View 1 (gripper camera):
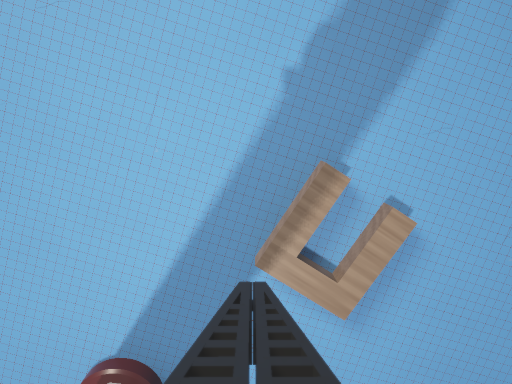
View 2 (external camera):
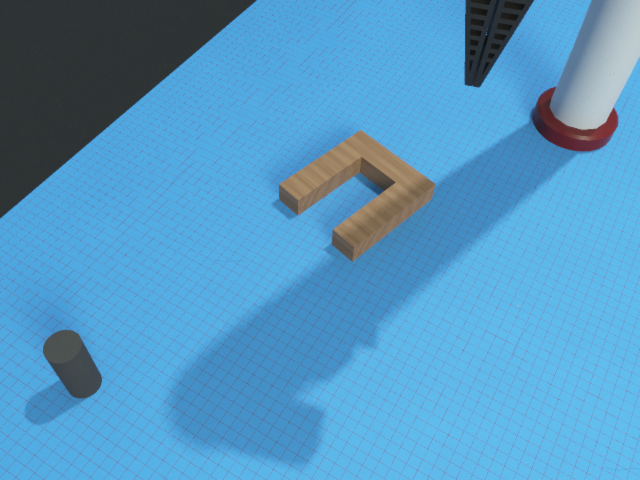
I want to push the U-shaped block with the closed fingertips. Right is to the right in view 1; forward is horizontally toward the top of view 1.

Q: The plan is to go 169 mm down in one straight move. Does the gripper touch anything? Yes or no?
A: No
